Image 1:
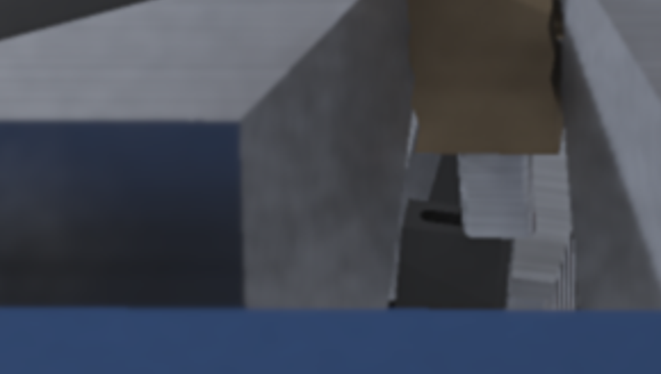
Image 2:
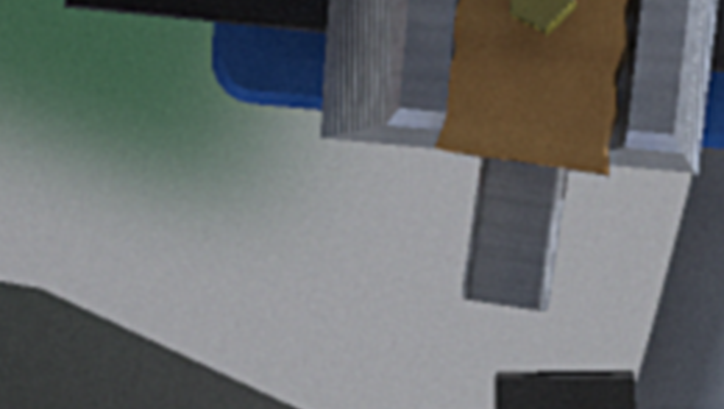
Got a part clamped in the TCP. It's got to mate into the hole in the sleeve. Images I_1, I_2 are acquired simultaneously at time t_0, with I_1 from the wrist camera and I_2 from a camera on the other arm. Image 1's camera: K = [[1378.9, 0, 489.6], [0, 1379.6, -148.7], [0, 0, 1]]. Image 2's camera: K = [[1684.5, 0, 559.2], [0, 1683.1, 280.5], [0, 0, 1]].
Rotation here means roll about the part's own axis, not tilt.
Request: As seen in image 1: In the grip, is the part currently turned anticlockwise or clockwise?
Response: Clockwise
